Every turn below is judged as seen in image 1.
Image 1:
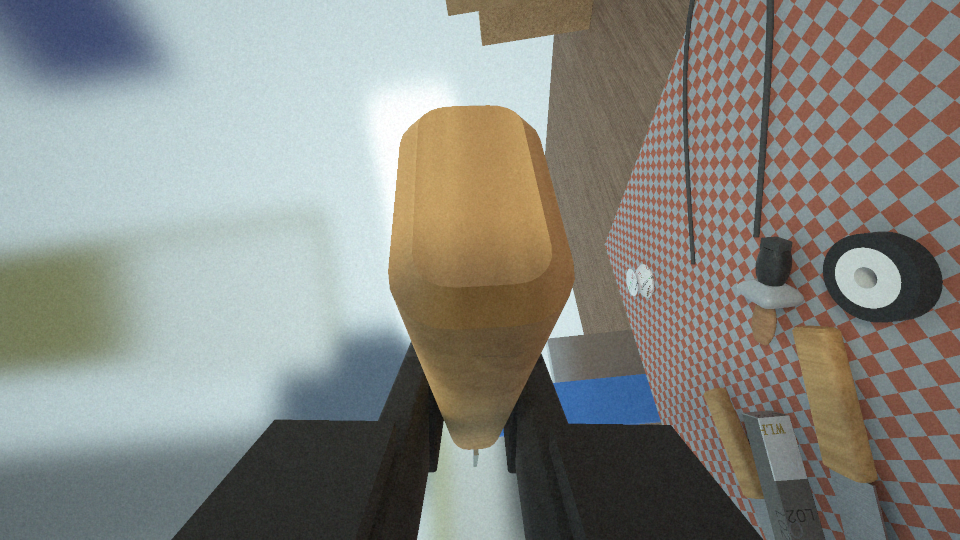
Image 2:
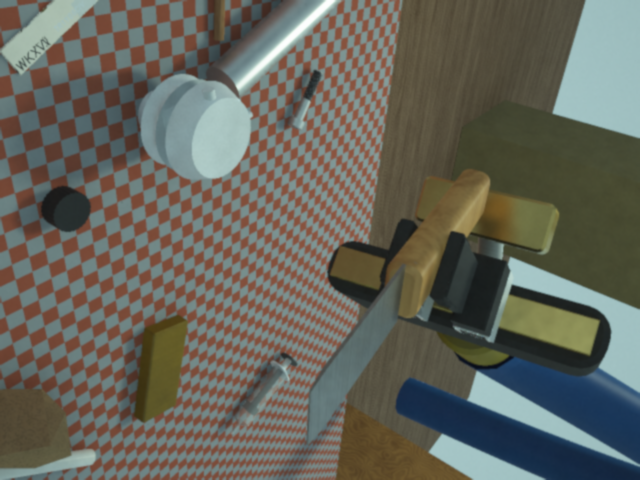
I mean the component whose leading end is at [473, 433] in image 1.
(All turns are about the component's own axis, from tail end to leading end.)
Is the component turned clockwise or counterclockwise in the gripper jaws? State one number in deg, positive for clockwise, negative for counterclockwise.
-4
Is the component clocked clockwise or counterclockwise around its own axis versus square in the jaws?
Counterclockwise
